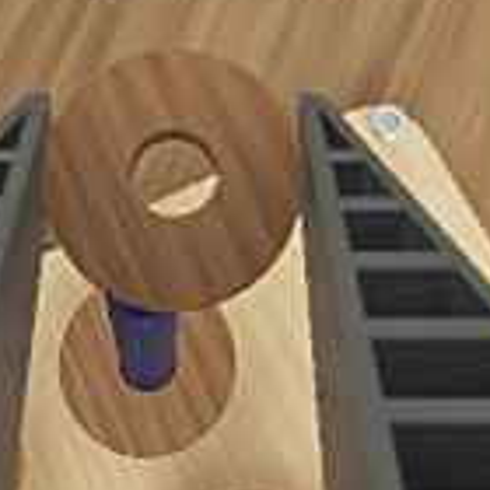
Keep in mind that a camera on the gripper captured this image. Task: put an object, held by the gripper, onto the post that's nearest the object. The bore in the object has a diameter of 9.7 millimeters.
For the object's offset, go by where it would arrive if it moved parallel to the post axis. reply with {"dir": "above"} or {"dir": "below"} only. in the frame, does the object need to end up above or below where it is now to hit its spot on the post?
{"dir": "below"}
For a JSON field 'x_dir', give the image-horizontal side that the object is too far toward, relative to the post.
right
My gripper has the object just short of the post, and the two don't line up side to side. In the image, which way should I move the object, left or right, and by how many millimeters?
Left, 3.4 mm
